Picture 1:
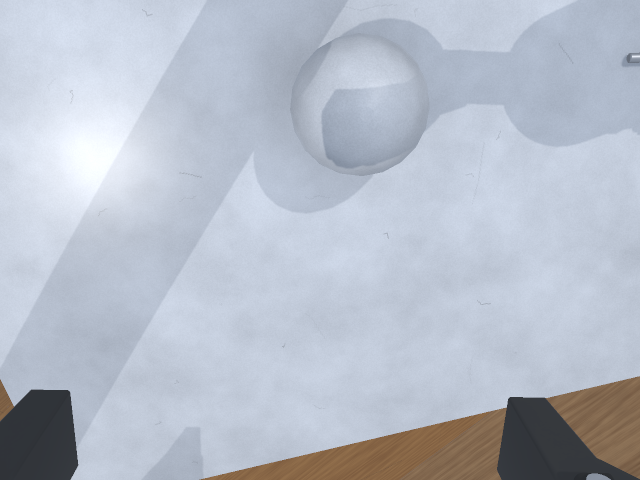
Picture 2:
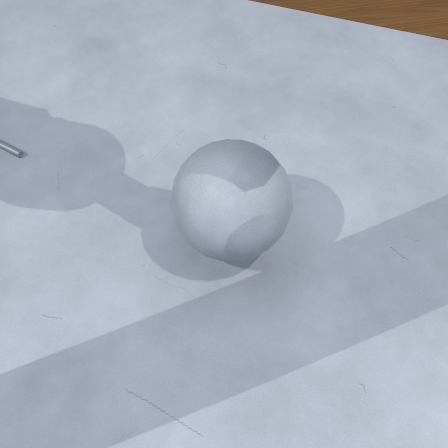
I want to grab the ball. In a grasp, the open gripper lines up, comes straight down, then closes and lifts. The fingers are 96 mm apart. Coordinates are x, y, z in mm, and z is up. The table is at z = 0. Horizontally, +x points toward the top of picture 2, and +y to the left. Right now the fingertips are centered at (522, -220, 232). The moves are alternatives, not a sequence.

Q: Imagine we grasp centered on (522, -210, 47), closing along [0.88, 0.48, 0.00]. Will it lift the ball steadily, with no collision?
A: No

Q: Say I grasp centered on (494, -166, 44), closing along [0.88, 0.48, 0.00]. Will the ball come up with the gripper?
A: Yes.

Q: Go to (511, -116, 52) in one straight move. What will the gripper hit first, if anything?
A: The ball

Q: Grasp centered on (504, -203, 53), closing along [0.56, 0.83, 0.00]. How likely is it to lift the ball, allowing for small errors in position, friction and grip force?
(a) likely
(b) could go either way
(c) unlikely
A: c

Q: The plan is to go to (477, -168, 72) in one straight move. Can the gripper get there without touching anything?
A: Yes.

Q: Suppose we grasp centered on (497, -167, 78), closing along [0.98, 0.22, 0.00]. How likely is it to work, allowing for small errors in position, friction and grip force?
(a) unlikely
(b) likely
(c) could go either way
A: a

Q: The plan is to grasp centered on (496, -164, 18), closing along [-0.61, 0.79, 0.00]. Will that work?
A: Yes.

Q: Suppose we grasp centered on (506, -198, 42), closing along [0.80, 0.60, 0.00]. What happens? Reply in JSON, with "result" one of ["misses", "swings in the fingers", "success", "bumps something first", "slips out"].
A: {"result": "slips out"}

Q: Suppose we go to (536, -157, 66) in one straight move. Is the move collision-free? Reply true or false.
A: true

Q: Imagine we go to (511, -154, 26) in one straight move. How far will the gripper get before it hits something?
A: About 197 mm

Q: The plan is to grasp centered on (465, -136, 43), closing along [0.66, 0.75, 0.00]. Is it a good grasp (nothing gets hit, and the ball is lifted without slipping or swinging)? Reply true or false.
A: false

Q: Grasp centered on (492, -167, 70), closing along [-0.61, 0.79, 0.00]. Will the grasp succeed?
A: No.

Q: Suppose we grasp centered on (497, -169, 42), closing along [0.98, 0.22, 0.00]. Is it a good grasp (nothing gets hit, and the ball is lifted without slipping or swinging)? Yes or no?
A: Yes

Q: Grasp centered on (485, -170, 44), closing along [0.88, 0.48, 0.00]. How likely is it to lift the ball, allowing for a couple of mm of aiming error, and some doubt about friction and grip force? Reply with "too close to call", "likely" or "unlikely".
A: likely

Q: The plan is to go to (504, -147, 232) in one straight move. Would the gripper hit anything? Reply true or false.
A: false
